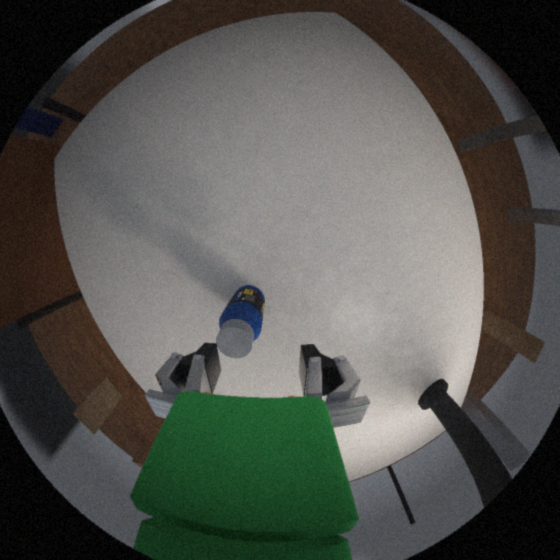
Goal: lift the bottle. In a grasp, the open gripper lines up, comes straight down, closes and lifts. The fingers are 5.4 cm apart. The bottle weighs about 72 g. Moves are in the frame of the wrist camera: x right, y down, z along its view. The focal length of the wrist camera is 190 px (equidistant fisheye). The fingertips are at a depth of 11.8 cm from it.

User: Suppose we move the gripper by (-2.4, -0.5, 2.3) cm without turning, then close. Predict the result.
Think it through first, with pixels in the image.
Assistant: Open fingertips: (199, 338) and (265, 341)
Their height above the table: 9.2 cm
Way in: clear.
The fingers overlap it by 0.6 cm from their tips.
Width at the pads: 2.7 cm
Once gripped, the pads press on it head-on.
Weight: about 72 g
Center of mass: (243, 315), 0.2 cm horizontally from the middle of where it's gripped
The pads can hold that.
Answer: It's held firmly, and lifts cleanly.
